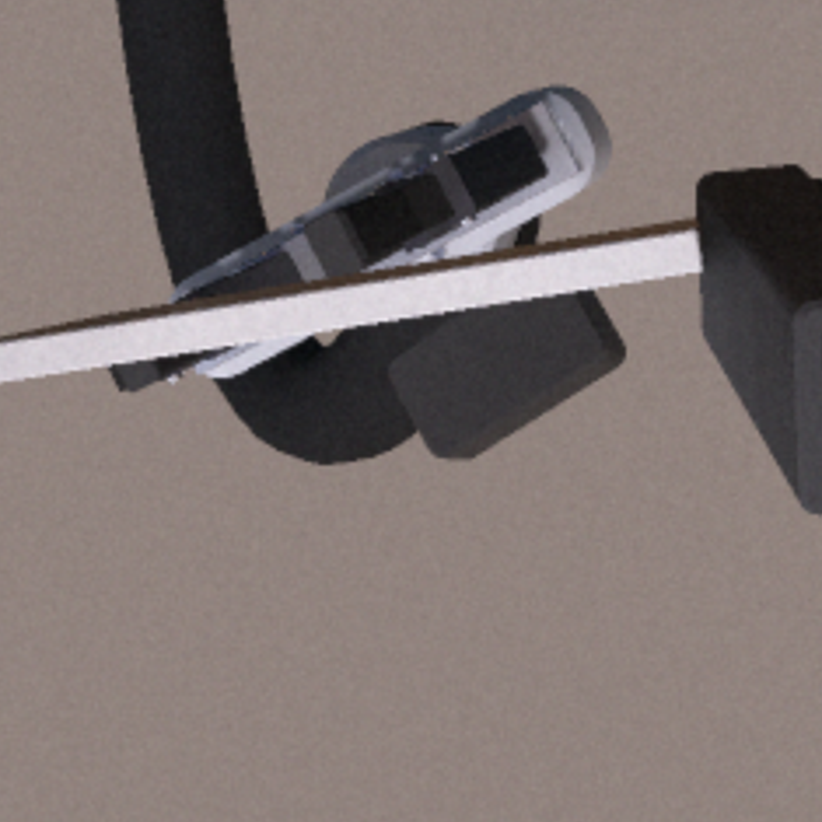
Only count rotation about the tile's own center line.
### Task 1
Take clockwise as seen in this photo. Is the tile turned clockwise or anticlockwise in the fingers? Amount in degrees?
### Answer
anticlockwise, 4°

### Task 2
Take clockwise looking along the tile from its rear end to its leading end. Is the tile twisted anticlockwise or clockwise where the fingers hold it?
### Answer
anticlockwise
